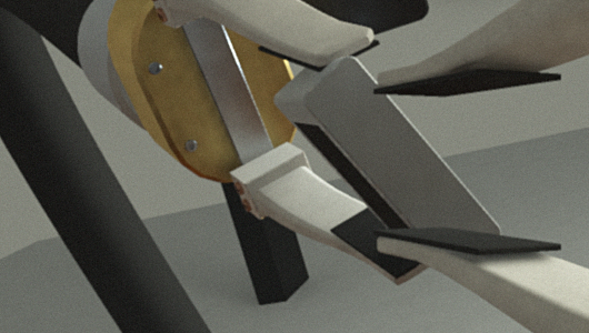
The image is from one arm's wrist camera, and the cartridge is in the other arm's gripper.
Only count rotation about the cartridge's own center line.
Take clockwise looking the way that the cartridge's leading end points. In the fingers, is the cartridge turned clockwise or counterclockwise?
Clockwise
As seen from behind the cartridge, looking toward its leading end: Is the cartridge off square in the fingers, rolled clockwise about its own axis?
Yes
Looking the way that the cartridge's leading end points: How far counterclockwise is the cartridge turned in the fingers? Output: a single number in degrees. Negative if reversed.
-18
